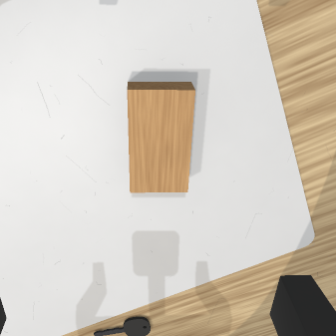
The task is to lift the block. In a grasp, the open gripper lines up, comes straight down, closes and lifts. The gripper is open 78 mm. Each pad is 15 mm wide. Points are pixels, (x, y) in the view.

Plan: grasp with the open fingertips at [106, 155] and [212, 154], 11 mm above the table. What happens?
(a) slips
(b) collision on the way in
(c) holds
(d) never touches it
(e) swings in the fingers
c
